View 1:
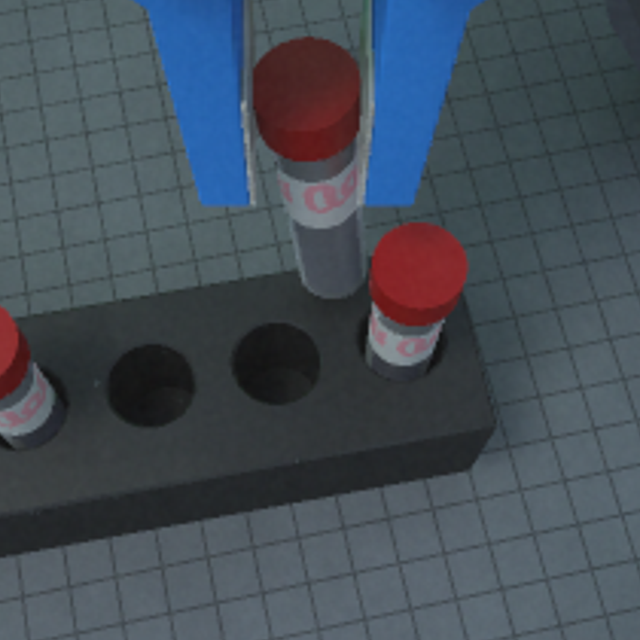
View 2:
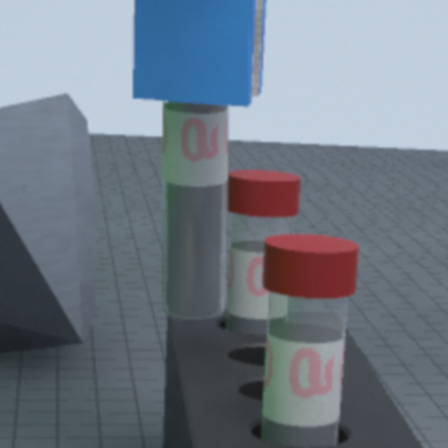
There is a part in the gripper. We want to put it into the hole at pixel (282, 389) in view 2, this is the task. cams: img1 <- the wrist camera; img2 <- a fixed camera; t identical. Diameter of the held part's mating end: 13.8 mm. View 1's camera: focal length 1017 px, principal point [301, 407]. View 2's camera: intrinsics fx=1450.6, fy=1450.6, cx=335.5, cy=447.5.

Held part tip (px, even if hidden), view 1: [333, 270]
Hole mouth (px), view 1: [150, 383]
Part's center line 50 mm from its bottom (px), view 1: [311, 128]
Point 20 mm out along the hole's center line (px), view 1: [135, 347]
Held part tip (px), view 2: [193, 313]
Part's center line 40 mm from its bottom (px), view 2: [195, 132]
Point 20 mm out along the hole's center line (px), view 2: [288, 290]
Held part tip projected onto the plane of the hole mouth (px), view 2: [192, 335]
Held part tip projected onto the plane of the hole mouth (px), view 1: [332, 280]

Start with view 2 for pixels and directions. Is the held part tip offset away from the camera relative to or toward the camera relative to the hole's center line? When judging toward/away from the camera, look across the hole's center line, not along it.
Away

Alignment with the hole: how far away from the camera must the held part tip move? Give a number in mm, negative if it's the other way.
-38.9

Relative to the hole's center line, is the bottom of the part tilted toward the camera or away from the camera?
Away

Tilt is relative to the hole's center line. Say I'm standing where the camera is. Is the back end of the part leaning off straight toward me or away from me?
Toward

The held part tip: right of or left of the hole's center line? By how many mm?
Left, 19.5 mm

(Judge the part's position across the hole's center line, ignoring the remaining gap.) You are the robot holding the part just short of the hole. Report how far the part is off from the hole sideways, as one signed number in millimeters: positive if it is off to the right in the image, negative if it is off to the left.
-19.5 mm

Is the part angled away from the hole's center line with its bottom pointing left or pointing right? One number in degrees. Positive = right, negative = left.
1
